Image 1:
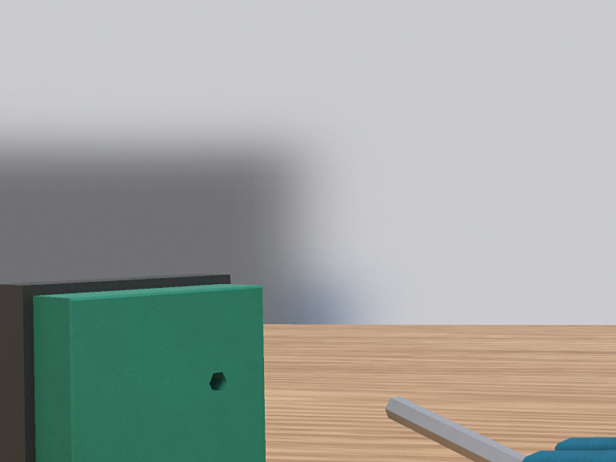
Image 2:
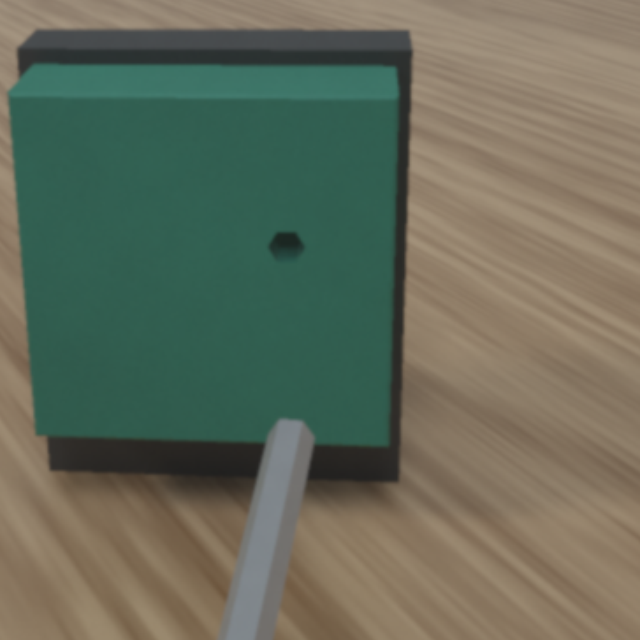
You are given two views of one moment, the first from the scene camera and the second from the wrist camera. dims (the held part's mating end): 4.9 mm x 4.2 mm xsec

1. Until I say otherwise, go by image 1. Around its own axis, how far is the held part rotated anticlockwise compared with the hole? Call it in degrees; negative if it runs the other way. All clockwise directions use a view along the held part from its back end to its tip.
0
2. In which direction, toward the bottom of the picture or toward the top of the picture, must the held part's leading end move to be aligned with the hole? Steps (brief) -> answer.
Tip at (392, 406), hole at (218, 382)
Gap along the axis ≈ 51.2 mm
Pushed straight in, it lands at (228, 380)
Its miss has a component of 3.1 px toward the top of the picture
Scale that way ≈ 4.25 px/mm
Offset = 3.1 / 4.25 = 0.7 mm
=> Down
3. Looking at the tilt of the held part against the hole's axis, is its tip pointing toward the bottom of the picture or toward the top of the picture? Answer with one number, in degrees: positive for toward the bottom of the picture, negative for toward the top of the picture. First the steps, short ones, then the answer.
Tip at (392, 406)
20 mm back along its center line: (468, 443)
If it were straight, that would be at (476, 419)
The difference has a component of 24.9 px toward the bottom of the picture
At about 5.57 px/mm, that's 24.9 / 5.57 = 4.5 mm
Its back end leans asin(4.5 / 20) = 13° that way, so its tip points toward the top of the picture
=> -13
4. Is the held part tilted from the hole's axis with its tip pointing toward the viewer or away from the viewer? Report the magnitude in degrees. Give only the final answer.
Away, 3 deg
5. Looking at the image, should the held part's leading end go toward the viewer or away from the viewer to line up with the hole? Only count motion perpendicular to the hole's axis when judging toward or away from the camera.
Toward
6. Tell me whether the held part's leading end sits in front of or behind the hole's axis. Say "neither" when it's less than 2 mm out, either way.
Behind
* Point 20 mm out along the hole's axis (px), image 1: (274, 391)
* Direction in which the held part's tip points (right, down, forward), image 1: [-0.61, -0.18, 0.77]
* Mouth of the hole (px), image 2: (286, 247)
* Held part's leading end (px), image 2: (292, 433)
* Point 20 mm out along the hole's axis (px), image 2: (278, 306)
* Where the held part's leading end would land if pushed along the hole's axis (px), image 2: (309, 248)
